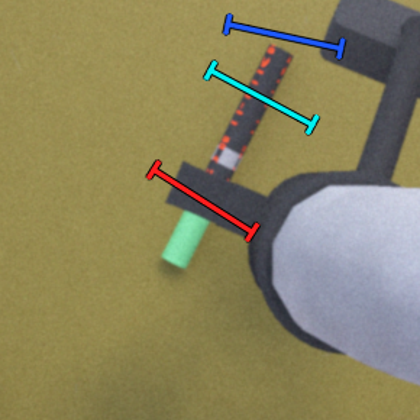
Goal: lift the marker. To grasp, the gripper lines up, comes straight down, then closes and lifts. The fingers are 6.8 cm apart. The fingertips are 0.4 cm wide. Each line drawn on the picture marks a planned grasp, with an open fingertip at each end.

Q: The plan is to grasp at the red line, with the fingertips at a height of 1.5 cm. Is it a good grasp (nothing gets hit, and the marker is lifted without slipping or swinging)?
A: No.
